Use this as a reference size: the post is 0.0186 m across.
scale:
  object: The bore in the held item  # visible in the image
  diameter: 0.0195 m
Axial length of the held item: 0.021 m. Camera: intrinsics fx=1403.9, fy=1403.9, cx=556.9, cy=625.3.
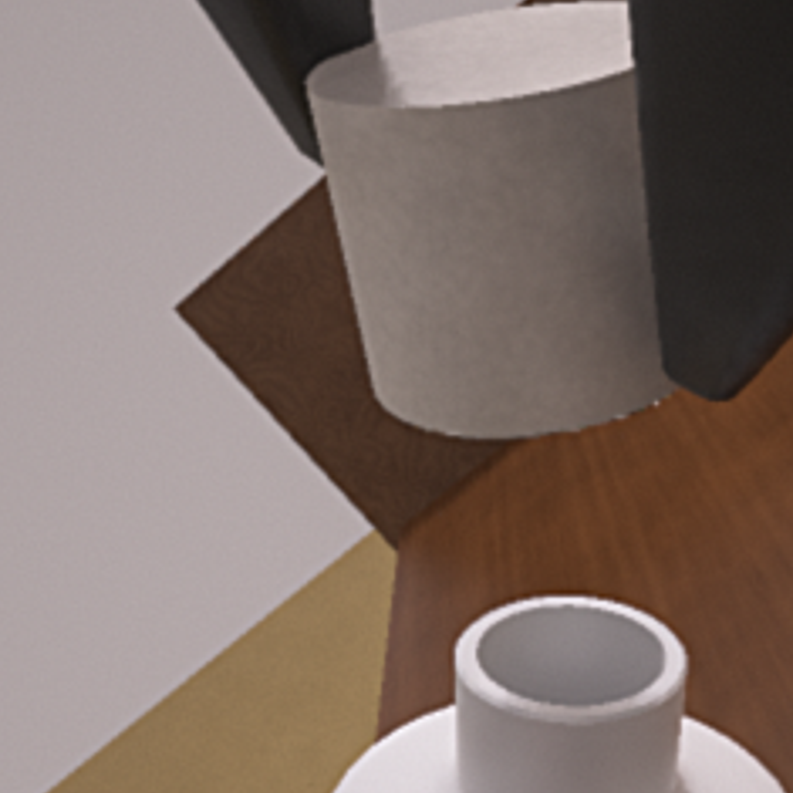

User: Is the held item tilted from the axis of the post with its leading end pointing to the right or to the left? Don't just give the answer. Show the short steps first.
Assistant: Leading end at [543, 359]
20 mm back along its center line: [499, 61]
If it were straight, that would be at [552, 54]
The difference has a component of 51.5 px to the left
At about 16.08 px/mm, that's 51.5 / 16.08 = 3.2 mm
Its back end leans asin(3.2 / 20) = 9° that way, so its leading end points to the right
So: right

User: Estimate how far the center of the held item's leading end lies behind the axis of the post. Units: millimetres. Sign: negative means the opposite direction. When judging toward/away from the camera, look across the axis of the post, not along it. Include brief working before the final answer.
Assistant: Leading end at [543, 359], post at [571, 652]
Gap along the axis ≈ 24.9 mm
Pushed straight on, it lands at [534, 660]
Its miss has a component of 8.7 px toward the viewer
Scale that way ≈ 6.72 px/mm
Offset = 8.7 / 6.72 = 1.3 mm
So: -1.3

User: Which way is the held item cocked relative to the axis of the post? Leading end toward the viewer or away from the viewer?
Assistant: away

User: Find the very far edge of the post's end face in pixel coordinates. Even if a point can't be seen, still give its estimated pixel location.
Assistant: [572, 595]

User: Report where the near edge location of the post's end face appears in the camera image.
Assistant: [570, 719]

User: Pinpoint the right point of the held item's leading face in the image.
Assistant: [714, 340]

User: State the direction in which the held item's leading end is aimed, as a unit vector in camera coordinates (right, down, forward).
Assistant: [0.13, 0.82, 0.56]

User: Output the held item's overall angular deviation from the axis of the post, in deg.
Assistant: 10
